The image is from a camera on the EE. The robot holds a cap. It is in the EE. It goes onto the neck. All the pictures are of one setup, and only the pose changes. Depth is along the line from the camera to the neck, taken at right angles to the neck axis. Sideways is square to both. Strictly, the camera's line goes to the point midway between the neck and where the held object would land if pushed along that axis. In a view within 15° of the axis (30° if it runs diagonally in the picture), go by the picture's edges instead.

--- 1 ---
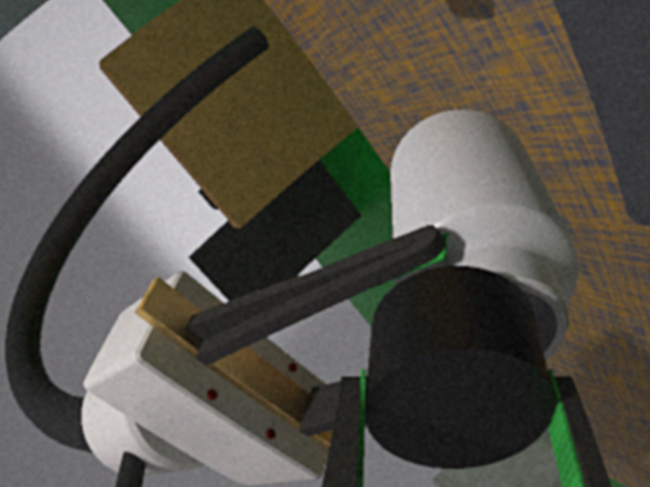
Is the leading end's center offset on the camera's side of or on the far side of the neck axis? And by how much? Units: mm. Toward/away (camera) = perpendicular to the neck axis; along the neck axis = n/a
5.8 mm to the camera's side
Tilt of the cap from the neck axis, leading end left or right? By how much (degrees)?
2° right
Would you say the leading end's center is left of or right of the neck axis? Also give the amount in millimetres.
13.3 mm left
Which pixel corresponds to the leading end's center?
[453, 331]
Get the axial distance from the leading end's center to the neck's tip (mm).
1.2

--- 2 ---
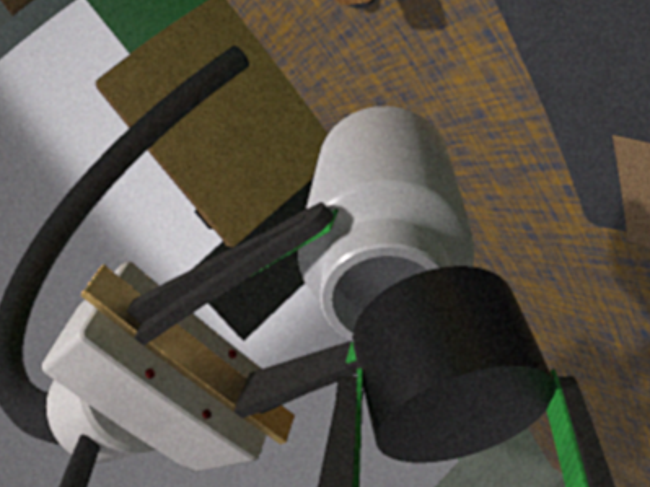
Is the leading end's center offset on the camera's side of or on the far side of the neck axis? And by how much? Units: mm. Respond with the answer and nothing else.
4.5 mm to the camera's side
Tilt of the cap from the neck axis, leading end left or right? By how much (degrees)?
11° left
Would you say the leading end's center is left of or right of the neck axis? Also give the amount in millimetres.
13.5 mm right
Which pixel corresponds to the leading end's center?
[434, 325]
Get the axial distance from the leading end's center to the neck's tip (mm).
17.2

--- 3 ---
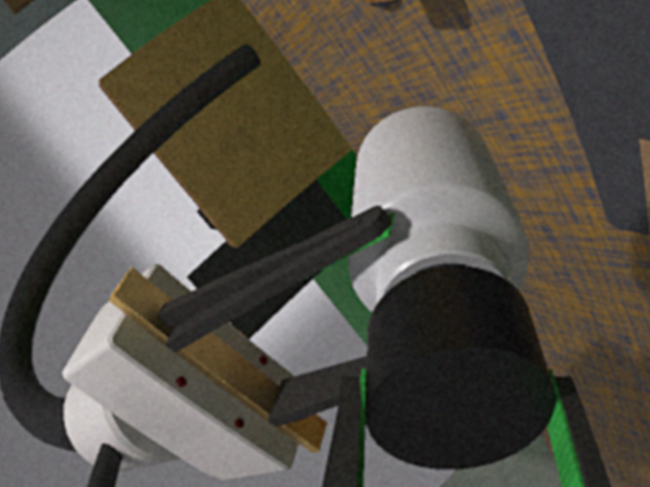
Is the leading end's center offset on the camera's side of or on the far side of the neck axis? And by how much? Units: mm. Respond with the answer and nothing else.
0.0 mm
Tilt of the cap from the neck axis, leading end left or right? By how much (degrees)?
0°
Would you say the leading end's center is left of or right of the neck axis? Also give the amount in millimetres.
0.0 mm
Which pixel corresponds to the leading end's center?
[450, 332]
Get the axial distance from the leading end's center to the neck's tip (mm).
10.1

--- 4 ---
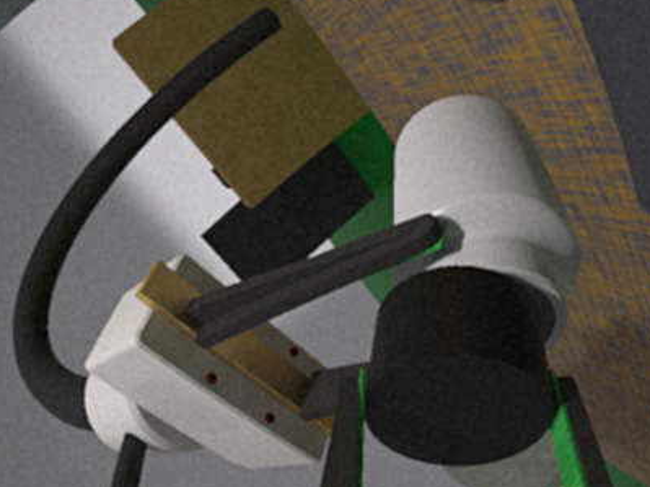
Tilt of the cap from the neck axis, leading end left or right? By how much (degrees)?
3° right
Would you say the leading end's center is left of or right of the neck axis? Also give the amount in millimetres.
11.4 mm left
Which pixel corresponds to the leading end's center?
[458, 329]
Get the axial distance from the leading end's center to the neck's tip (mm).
1.6

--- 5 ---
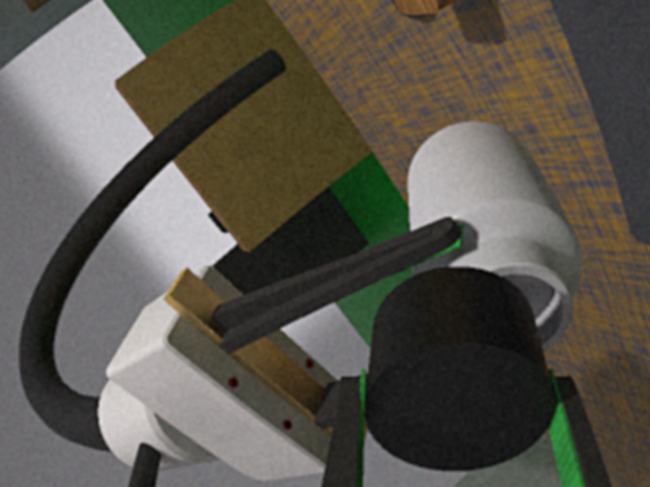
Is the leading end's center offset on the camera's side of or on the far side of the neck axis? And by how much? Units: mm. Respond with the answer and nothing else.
10.3 mm to the camera's side
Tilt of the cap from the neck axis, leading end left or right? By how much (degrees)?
2° right
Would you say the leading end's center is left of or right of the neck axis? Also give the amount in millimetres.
17.6 mm left
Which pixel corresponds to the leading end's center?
[454, 334]
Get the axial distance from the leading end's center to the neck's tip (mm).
14.1

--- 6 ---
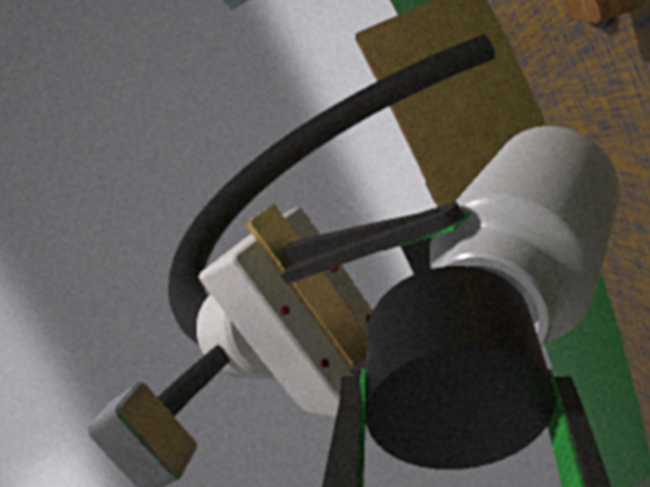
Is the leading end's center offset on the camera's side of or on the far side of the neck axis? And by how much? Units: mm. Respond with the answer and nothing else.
4.3 mm to the camera's side
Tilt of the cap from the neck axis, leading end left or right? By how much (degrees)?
26° left
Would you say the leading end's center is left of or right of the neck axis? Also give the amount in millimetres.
6.3 mm left
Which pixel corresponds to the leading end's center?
[450, 332]
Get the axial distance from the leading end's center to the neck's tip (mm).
20.9

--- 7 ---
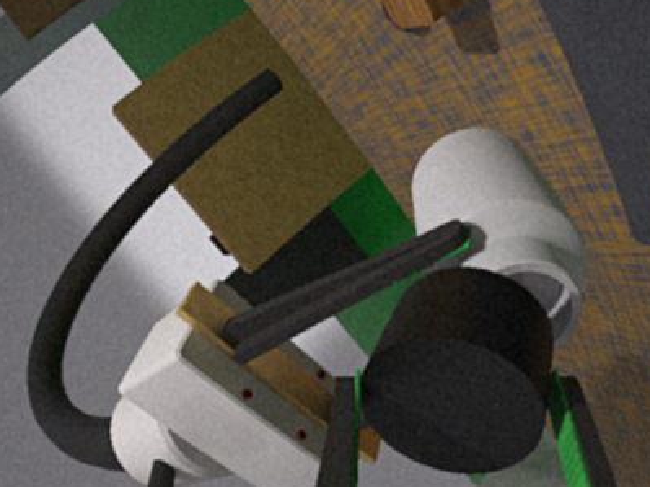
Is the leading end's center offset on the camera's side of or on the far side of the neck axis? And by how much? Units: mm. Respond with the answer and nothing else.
11.3 mm to the camera's side
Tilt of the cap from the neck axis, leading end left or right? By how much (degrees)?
17° right
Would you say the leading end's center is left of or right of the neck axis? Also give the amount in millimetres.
16.1 mm left
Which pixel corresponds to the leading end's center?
[472, 337]
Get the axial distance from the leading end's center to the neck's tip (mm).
16.8

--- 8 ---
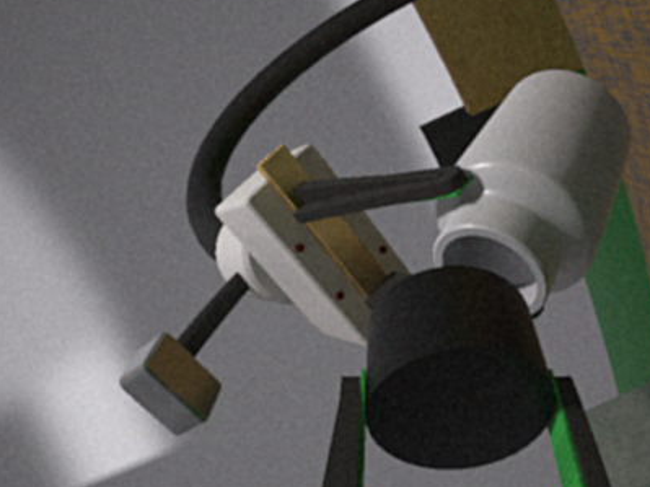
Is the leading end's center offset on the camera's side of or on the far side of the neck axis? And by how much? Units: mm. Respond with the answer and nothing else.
8.3 mm to the camera's side
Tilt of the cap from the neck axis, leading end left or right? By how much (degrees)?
25° left
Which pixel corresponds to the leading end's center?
[450, 332]
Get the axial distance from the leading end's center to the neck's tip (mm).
32.1
